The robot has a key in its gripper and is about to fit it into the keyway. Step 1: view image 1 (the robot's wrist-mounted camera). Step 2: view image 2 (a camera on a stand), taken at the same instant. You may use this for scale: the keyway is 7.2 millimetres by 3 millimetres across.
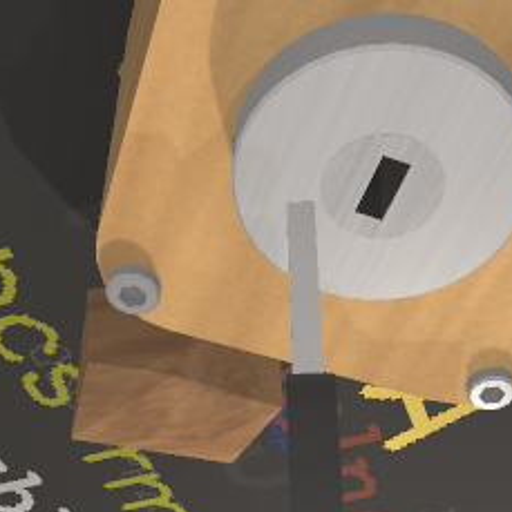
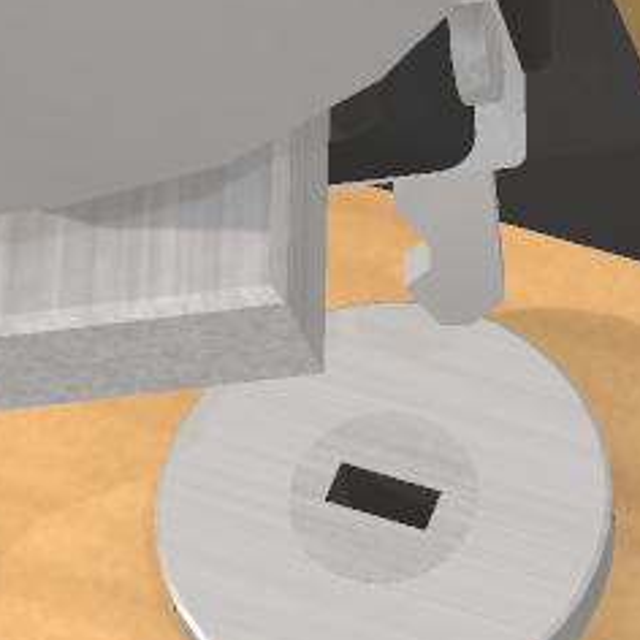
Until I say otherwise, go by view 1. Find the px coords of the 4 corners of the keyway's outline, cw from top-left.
(383, 155), (411, 164), (382, 220), (354, 211)
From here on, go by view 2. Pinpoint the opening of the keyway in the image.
(383, 496)
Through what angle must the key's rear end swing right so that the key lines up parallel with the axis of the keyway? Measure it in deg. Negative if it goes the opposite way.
0
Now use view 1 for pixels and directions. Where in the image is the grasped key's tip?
(300, 211)
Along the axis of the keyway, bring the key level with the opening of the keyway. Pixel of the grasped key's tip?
(301, 139)
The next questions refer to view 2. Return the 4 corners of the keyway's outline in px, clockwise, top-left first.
(341, 461), (442, 491), (425, 531), (324, 500)
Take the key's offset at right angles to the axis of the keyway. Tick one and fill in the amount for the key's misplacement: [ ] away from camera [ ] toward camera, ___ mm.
Away from camera, 7.1 mm
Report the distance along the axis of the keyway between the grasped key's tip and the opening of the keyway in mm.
10.4 mm
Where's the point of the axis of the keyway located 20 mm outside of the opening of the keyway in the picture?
(352, 350)
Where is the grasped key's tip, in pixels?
(456, 308)
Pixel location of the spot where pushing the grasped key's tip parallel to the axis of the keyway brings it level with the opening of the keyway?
(468, 384)
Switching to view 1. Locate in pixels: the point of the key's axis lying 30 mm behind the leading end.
(311, 464)
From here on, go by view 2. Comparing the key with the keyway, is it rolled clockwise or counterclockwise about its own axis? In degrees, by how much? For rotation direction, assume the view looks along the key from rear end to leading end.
counterclockwise, 21 deg
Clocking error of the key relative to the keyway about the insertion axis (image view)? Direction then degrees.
CCW 21 deg
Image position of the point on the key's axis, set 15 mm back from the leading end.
(441, 195)
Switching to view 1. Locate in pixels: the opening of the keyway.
(382, 188)
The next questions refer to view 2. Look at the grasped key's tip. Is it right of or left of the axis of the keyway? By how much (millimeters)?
right, 6.9 mm
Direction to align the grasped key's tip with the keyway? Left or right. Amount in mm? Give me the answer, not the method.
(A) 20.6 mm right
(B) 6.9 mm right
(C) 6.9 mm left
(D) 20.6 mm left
C
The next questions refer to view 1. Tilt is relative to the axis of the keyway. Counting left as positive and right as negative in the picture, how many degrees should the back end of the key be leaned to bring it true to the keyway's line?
2°
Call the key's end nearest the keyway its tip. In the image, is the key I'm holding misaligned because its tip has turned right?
No
